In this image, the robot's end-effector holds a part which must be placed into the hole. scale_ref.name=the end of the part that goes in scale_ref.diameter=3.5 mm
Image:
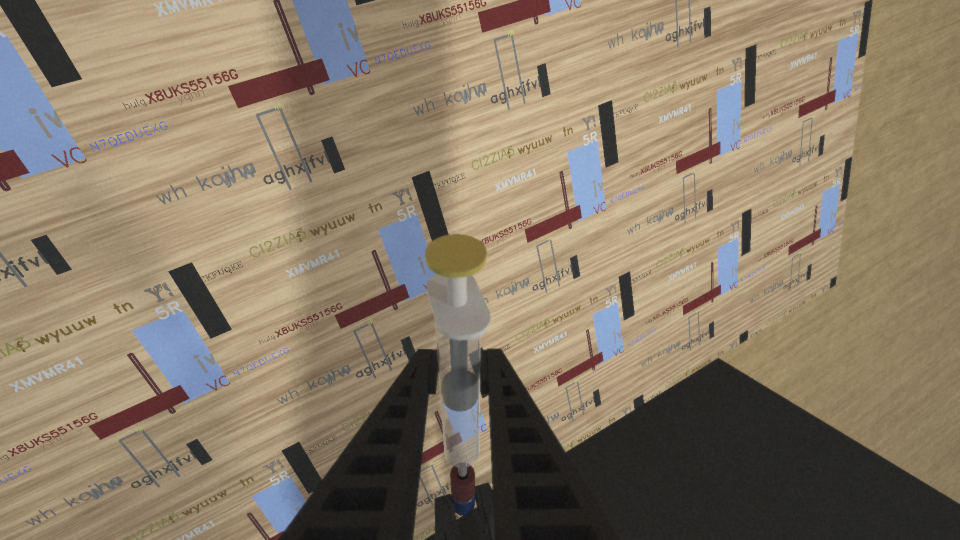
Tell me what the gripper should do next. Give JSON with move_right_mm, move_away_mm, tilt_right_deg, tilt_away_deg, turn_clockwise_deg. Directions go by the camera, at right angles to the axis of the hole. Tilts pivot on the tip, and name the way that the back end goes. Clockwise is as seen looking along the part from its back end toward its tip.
{"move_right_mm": 0.0, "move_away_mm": 0.0, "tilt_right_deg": 0, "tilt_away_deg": 0, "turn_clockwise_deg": 0}

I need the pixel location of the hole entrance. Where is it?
x=462, y=474

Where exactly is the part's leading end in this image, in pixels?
x=462, y=472

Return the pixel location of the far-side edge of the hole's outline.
x=462, y=468

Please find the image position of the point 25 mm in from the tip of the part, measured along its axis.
x=461, y=433

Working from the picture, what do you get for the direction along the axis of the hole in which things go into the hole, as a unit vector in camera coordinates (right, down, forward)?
[-0.01, 0.77, 0.64]

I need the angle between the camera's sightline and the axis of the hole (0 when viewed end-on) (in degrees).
28

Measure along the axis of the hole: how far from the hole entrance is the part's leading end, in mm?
1 mm

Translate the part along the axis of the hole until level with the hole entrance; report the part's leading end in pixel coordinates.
x=462, y=474

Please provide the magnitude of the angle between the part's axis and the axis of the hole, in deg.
0
